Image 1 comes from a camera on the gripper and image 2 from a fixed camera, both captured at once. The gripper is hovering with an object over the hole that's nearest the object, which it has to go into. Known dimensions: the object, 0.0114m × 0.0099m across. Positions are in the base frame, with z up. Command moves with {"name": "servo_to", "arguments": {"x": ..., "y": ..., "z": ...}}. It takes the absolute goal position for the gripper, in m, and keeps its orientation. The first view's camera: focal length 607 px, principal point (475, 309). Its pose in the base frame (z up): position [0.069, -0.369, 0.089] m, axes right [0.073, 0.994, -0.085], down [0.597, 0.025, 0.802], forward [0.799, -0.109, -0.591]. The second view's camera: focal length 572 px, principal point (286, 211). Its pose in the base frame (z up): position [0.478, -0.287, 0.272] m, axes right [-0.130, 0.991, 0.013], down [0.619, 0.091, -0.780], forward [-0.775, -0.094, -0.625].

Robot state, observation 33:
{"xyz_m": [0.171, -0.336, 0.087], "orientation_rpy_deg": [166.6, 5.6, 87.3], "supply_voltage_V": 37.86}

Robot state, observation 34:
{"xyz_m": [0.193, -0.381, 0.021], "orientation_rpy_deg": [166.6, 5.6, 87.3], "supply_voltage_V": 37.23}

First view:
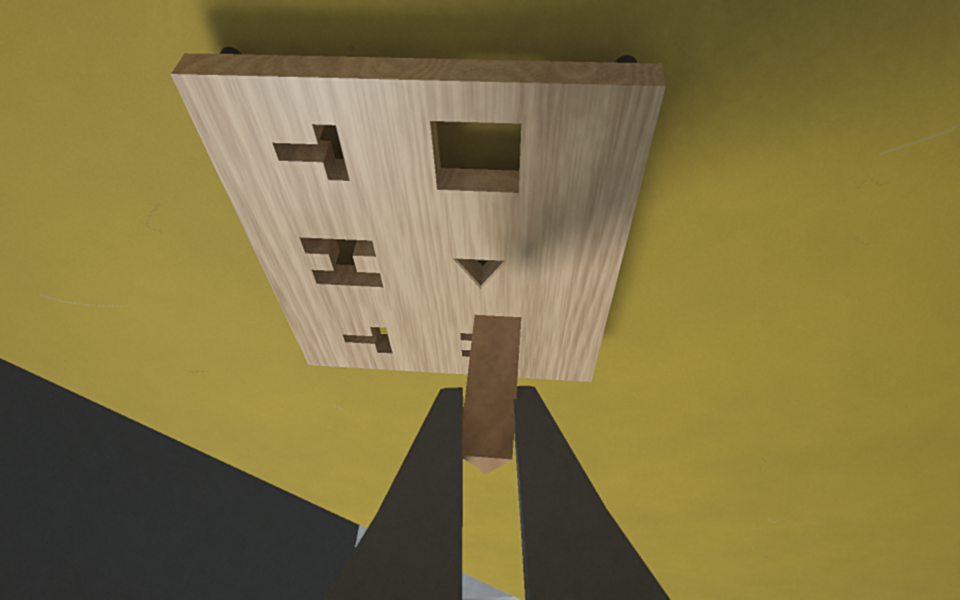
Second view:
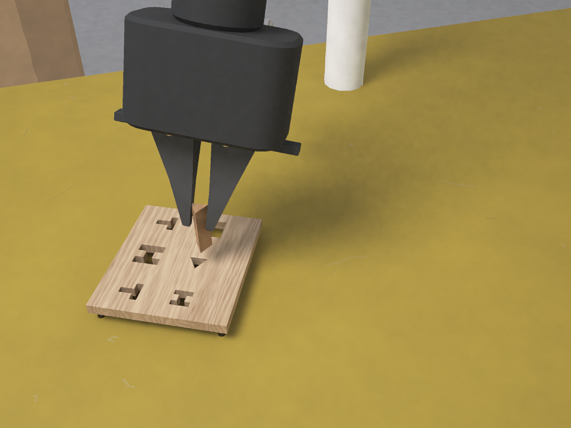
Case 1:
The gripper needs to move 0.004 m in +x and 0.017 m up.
{"name": "servo_to", "arguments": {"x": 0.197, "y": -0.381, "z": 0.038}}

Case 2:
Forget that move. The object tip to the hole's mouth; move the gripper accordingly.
{"name": "servo_to", "arguments": {"x": 0.191, "y": -0.387, "z": 0.005}}
